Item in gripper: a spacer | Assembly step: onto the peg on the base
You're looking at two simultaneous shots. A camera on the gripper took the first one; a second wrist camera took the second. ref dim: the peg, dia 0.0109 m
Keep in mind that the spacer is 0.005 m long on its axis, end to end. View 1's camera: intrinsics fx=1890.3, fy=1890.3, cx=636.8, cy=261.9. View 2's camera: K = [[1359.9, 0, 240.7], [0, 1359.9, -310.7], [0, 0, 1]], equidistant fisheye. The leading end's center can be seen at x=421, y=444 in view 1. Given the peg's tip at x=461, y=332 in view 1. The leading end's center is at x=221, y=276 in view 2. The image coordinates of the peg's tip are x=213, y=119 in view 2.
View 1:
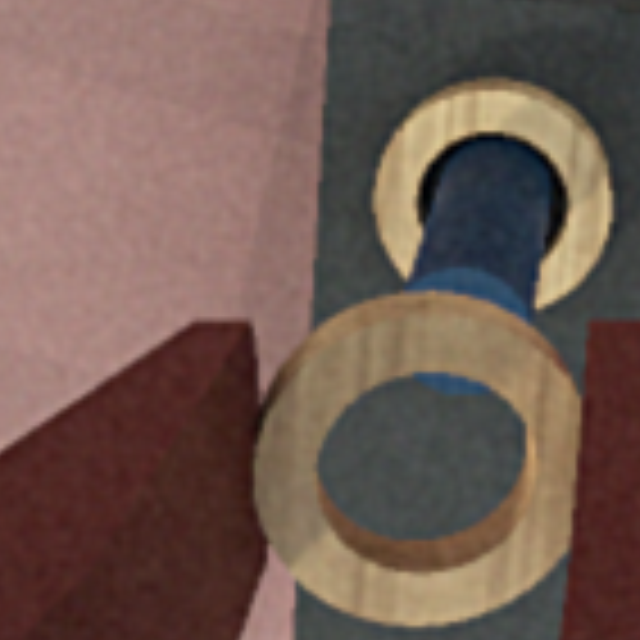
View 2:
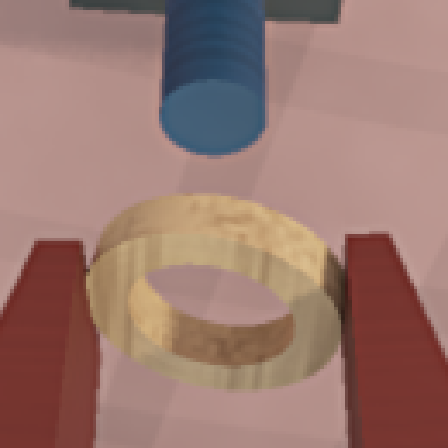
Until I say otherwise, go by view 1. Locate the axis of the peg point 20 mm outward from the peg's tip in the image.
x=436, y=437

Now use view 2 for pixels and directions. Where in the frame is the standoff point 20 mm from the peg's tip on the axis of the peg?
x=211, y=272

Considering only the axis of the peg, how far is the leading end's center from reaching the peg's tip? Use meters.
0.0207 m

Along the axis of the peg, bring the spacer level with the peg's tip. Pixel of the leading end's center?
x=222, y=117

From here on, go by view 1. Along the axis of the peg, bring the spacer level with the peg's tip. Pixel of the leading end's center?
x=449, y=335

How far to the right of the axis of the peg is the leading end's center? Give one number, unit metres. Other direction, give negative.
-0.0009

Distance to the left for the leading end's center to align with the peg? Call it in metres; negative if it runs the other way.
-0.0009

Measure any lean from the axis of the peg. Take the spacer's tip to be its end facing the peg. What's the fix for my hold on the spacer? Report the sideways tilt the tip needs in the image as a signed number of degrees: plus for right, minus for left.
10°

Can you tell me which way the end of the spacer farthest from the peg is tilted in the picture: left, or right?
Right
